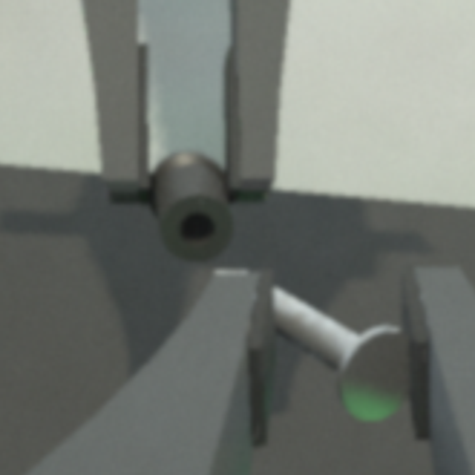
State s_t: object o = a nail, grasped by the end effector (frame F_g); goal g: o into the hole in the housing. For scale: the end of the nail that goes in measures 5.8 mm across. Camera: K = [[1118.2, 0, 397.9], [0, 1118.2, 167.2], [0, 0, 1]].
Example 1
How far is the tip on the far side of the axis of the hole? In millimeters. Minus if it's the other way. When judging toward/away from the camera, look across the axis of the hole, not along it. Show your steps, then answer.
Tip at [215, 273], hole at [197, 228]
Gap along the axis ≈ 18.5 mm
Pushed straight in, it lands at [205, 233]
Its miss has a component of 6.1 px further from the camera
Scale that way ≈ 5.01 px/mm
Offset = 6.1 / 5.01 = 1.2 mm
=> 1.2
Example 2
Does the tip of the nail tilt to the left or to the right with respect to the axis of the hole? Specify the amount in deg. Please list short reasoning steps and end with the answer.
Tip at [215, 273]
30 mm back along its center line: [306, 329]
If it were straight, that would be at [237, 356]
The difference has a component of 74.0 px to the right
At about 6.88 px/mm, that's 74.0 / 6.88 = 10.8 mm
Its tail end leans asin(10.8 / 30) = 21° that way, so its tip points to the left
=> Left, 21°
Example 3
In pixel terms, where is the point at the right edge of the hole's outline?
[215, 224]
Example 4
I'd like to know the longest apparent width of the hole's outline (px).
36 px
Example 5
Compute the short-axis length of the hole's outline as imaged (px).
33 px
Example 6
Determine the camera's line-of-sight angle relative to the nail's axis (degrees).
32°
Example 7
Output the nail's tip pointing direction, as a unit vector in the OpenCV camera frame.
[-0.58, -0.20, 0.79]
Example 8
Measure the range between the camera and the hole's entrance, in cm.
21.0 cm
